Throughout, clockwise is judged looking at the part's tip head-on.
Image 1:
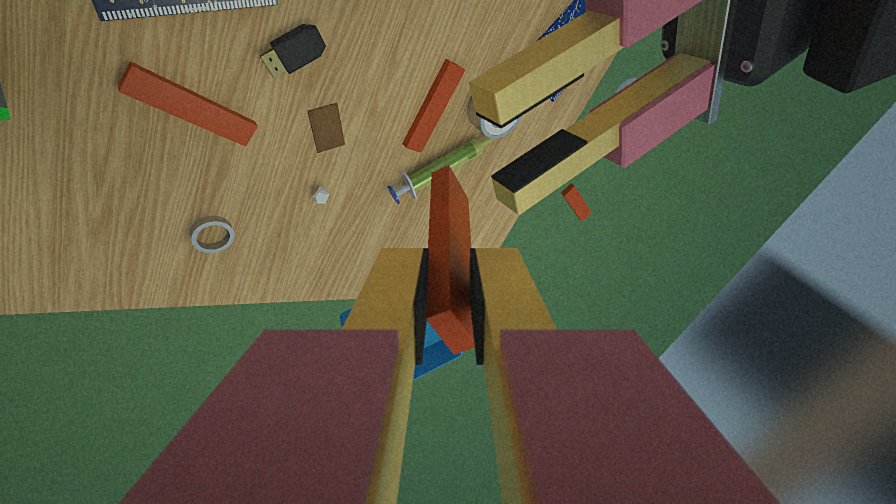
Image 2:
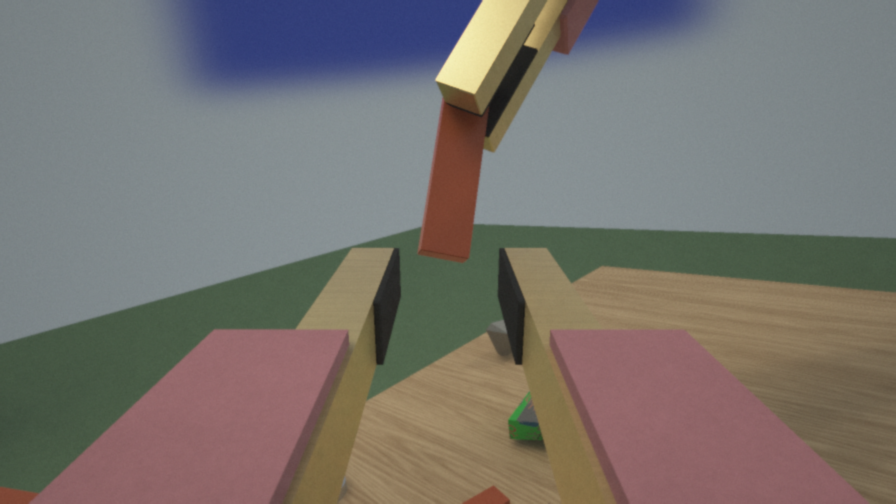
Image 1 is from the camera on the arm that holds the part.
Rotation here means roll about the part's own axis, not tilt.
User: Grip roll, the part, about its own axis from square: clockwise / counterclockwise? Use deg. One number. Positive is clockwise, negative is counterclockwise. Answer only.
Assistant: 27
